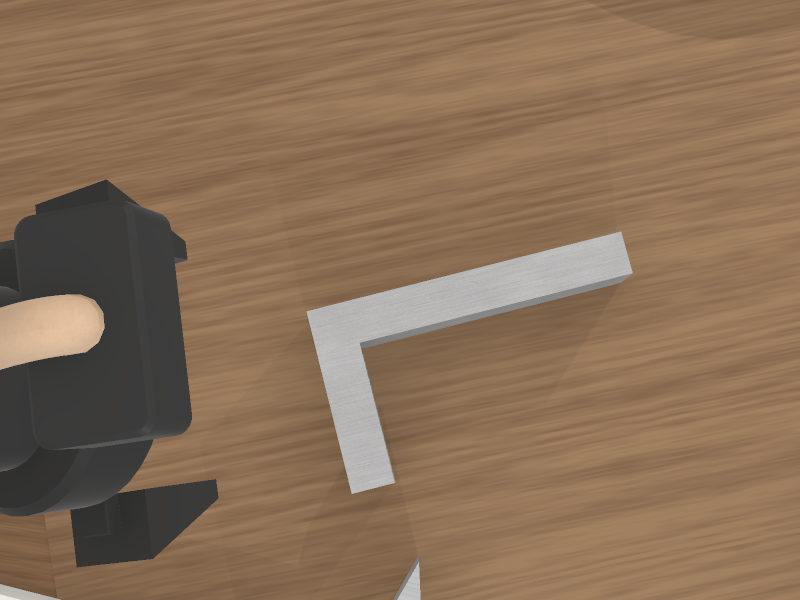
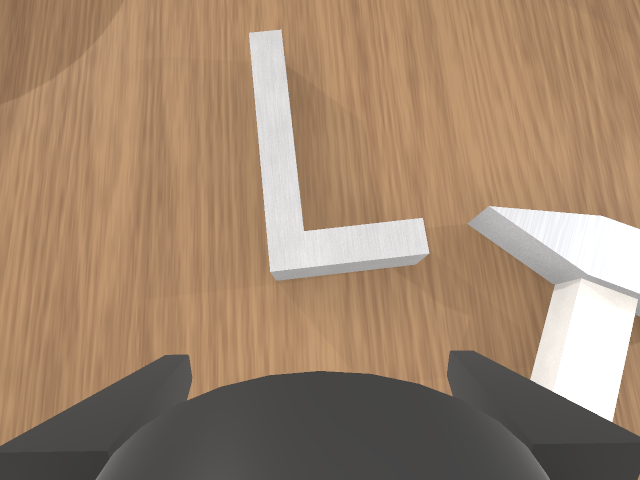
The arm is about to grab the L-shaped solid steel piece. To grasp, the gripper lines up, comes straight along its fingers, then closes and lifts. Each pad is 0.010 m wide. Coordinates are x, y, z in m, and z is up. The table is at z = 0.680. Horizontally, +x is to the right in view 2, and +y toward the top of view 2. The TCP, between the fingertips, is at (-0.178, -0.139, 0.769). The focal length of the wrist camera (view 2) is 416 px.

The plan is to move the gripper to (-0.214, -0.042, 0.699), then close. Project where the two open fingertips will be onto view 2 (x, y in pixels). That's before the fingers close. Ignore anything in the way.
(176, 165) and (325, 163)

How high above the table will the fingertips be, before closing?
0.019 m

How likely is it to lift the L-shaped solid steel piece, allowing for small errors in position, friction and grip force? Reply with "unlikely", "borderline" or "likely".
likely

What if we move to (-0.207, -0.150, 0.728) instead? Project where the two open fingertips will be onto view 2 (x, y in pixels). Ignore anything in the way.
(146, 388) and (345, 385)

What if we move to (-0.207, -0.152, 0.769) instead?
(89, 411) and (354, 407)
